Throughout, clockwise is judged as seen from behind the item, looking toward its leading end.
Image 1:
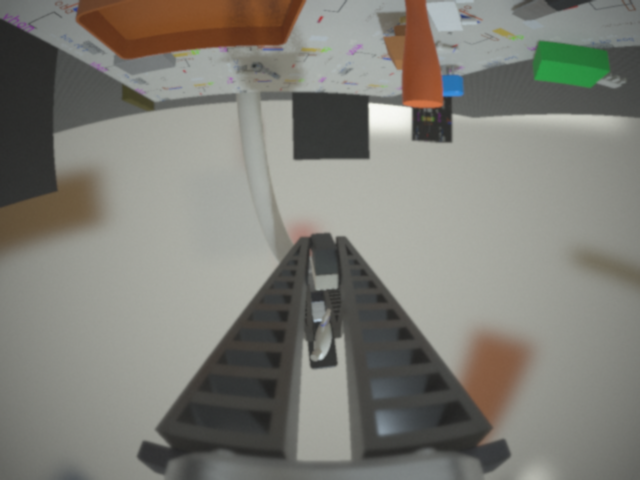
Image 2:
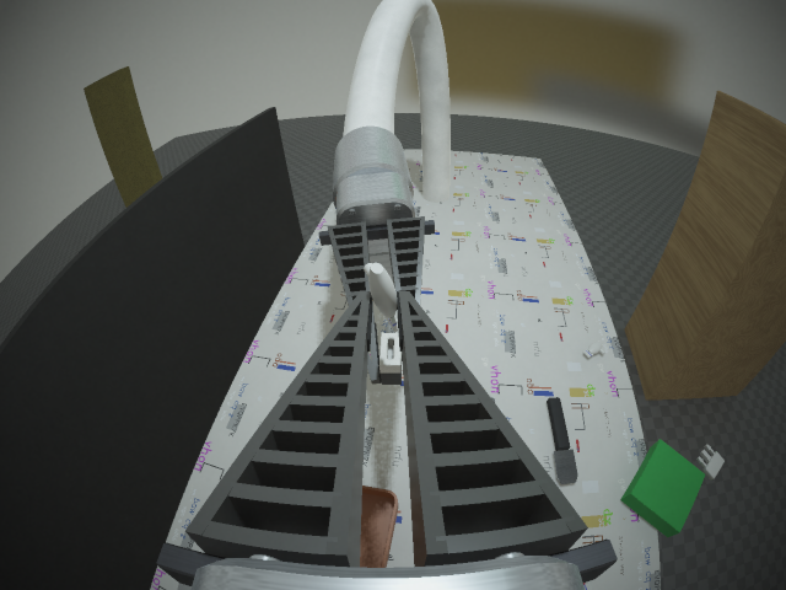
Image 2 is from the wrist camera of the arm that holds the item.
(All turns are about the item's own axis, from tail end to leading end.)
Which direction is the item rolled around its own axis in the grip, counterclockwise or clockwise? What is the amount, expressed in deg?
24° counterclockwise
